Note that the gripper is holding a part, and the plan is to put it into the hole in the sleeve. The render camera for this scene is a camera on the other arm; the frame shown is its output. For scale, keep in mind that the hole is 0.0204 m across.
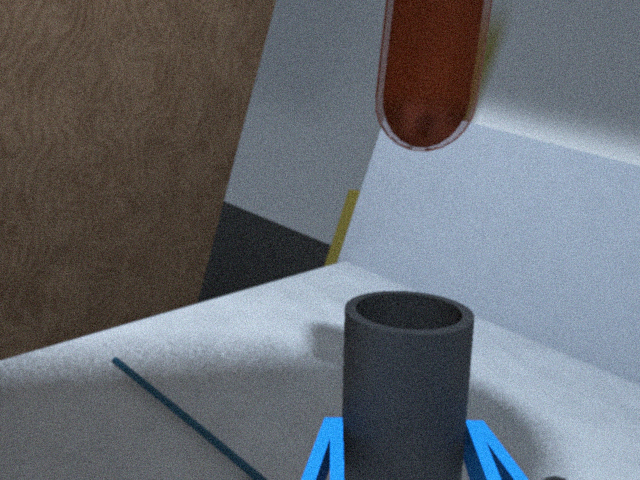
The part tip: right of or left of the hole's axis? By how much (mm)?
0 mm
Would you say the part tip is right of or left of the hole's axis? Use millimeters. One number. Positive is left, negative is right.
0
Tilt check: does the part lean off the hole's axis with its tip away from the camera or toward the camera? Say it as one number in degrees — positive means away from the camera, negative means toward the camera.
-2
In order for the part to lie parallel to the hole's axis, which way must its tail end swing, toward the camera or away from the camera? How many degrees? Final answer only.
toward, 2°
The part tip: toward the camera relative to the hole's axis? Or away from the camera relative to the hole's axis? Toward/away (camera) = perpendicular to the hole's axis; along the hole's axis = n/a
away
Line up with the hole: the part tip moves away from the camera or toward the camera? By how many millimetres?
toward, 10 mm
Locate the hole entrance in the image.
(407, 309)
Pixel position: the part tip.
(418, 150)
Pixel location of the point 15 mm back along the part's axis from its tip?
(428, 73)
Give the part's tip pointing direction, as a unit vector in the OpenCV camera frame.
[-0.10, 0.98, 0.16]
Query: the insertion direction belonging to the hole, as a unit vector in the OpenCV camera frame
[-0.01, 0.98, 0.19]
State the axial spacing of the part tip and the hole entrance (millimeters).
30 mm
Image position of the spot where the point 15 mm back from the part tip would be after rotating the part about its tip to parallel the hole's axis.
(422, 72)
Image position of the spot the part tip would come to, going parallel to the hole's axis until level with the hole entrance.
(411, 295)
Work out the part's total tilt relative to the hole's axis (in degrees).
5°
